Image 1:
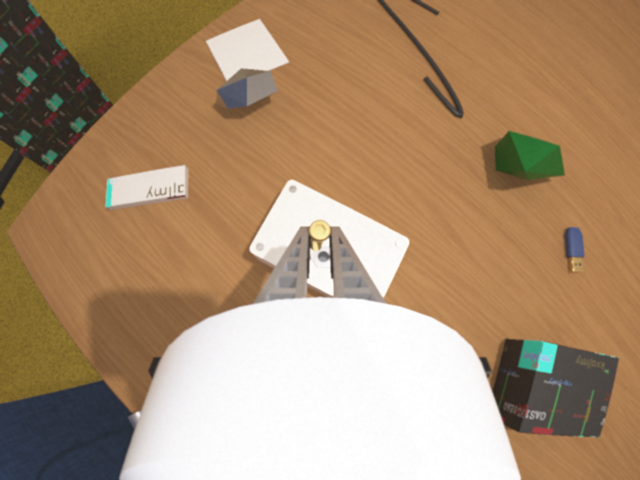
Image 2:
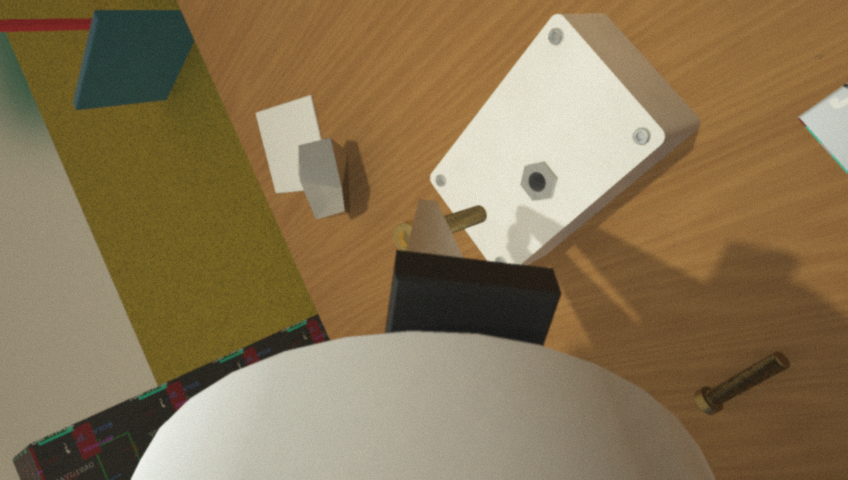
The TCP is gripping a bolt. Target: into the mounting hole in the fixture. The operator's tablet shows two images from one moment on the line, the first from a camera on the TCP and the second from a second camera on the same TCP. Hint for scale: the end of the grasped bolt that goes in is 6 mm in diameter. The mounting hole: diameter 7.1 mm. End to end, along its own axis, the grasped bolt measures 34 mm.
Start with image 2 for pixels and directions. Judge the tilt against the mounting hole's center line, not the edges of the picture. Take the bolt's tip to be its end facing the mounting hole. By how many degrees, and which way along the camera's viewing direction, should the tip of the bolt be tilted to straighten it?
1.5° toward the camera

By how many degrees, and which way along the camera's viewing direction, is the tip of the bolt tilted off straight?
1.5° away from the camera

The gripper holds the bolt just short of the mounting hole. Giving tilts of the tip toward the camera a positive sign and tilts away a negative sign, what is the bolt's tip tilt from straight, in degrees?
-1.5°

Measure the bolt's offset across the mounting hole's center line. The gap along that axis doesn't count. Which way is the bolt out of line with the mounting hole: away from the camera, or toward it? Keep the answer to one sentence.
It is out of line away from the camera.

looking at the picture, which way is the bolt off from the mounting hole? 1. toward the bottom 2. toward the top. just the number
1

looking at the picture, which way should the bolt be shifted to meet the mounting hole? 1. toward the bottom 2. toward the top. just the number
2

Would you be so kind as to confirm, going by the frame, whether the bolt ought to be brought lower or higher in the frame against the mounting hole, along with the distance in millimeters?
Higher, 3.0 mm

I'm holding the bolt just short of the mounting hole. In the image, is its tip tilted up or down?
Down

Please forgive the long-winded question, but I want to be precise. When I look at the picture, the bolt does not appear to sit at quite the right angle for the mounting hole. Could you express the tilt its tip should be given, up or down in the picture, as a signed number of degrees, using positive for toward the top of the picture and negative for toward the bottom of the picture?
+1.9°

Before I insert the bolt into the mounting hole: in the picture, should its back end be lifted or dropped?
Dropped
